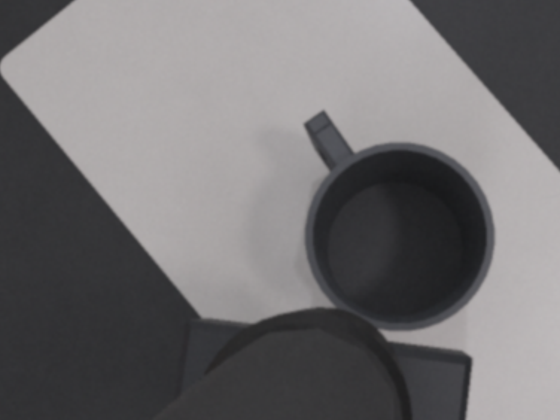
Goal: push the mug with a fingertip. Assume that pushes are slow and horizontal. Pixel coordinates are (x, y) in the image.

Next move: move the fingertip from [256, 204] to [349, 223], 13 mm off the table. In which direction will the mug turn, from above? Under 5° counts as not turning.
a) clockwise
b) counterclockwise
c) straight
c
